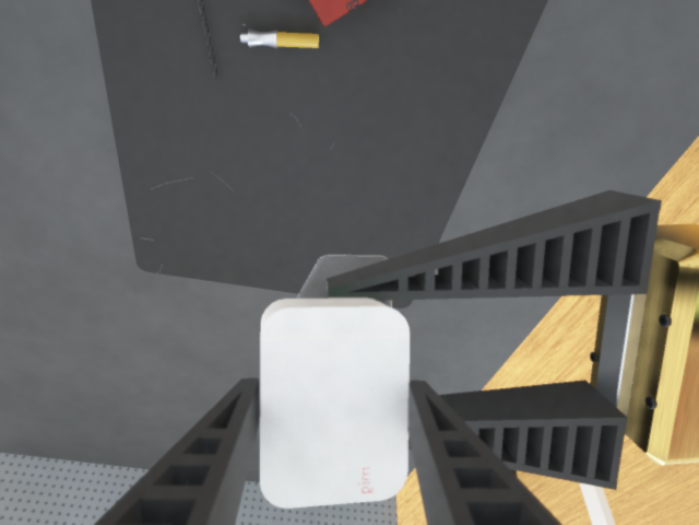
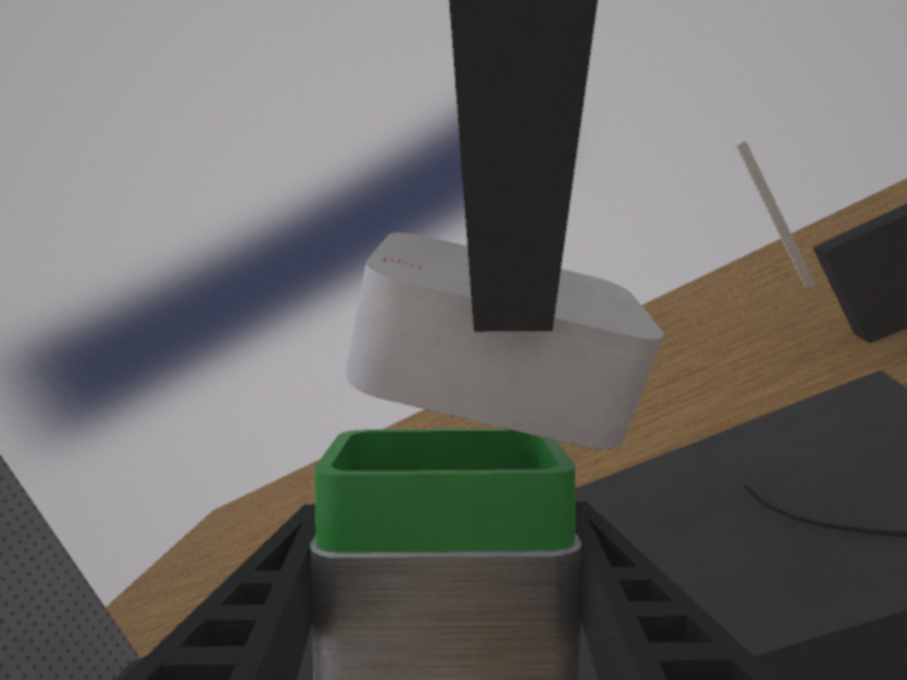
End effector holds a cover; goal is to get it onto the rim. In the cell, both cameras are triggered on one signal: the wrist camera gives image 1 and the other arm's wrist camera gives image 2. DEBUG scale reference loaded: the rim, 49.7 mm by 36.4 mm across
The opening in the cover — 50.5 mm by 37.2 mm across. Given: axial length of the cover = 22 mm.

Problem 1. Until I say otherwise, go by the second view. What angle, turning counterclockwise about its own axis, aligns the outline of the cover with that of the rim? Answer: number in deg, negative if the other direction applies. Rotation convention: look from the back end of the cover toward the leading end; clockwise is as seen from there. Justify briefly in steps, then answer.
Across its leading end, its midline runs from (359, 347) to (610, 407)
Matched to the rim, that would run from (358, 349) to (608, 405)
So it's rolled about 2° clockwise
Answer: 2

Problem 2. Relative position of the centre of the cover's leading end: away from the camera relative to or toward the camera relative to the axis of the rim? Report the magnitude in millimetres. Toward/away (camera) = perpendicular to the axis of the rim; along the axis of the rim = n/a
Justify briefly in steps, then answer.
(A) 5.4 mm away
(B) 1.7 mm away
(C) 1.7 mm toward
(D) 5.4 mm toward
The second view: leading end at (484, 377), rim at (444, 448)
The first view: leading end at (325, 382), rim at (335, 383)
Let g be the gap along the axis, d the offset away from the second view's camera, and s the offset to the right in the second view
s ≈ 8.6 mm
In the second view it looks 14.6 mm out along the axis: 0.97 g + 0.25 d - 0.01 s = 14.6
In the first view it looks -3.3 mm across the axis (right is positive): -0.98 d - 0.19 s = -3.3
Solving: g = 14.7 mm, d = 1.7 mm
Answer: B

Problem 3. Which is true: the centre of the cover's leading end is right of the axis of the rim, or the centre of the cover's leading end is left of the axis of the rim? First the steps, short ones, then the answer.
Leading end at (484, 377), rim at (444, 448)
Gap along the axis ≈ 14.7 mm
Pushed straight on, it lands at (485, 446)
Its miss has a component of 40.4 px right
Scale that way ≈ 4.7 px/mm
Offset = 40.4 / 4.7 = 8.6 mm
Answer: Right

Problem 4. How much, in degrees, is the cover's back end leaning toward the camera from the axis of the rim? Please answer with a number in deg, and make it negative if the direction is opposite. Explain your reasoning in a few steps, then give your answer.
If it were straight, the cover would be seen about 82° from end-on
It's seen about 67° from end-on
Its back end leans 82 - 67 = 15° toward the camera, so its leading end points away from the camera
Answer: 15

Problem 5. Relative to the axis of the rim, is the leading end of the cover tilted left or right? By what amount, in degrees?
Left, 14°

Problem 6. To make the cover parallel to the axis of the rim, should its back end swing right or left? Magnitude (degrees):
Left, 14°

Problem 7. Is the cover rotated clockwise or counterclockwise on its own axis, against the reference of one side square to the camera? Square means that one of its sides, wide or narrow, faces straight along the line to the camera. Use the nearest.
Counterclockwise
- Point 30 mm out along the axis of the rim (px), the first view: (323, 436)
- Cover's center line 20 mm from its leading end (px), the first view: (335, 403)
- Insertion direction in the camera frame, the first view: [0.11, -0.27, 0.96]
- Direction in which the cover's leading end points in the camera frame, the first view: [-0.17, -0.03, 0.99]
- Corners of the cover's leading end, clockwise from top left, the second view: (376, 317), (594, 369), (631, 459), (335, 388)
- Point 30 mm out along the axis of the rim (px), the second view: (443, 306)
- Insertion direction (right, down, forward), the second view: [0.01, 1.00, 0.07]
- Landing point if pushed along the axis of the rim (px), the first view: (331, 361)

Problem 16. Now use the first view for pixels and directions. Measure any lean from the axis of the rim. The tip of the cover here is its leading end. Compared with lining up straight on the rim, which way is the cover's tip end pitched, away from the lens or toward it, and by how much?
Away from the lens, 17°

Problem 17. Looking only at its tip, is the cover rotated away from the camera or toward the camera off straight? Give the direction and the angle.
Away from the camera, 17°
